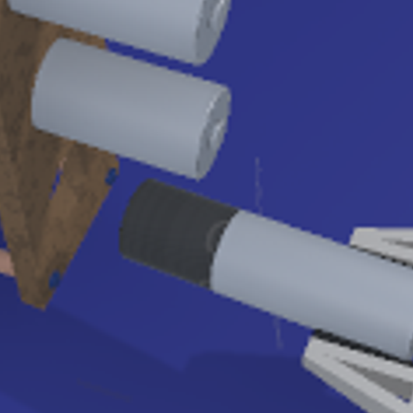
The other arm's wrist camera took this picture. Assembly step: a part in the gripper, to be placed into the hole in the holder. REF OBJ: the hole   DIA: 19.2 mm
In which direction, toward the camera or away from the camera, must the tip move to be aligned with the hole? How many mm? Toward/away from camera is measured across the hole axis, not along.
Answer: Can't tell exactly from this view: probably between 4.0 mm toward and 6.0 mm away. A closer look or another angle would help.

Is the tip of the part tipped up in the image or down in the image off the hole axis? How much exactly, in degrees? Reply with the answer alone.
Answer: Up, 1.2°

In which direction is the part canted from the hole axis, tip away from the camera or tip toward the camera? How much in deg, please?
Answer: Away, 5.8°

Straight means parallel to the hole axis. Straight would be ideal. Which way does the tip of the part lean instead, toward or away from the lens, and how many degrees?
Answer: Away from the lens, 5.8°

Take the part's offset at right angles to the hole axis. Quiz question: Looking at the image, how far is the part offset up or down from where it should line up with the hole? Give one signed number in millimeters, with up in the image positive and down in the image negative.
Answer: -2.8 mm

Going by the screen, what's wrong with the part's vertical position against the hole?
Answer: It's low

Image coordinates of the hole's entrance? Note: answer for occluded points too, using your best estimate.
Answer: [69, 181]

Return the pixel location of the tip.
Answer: [137, 217]

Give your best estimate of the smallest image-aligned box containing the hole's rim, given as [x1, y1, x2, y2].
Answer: [50, 139, 88, 223]

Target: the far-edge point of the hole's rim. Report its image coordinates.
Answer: [82, 186]

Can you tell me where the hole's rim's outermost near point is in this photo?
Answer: [56, 176]

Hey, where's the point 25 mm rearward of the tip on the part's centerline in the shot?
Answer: [241, 255]

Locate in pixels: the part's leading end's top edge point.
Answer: [151, 178]

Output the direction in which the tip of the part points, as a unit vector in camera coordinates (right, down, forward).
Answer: [-0.88, -0.33, 0.34]

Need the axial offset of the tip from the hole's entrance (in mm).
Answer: 16.5 mm
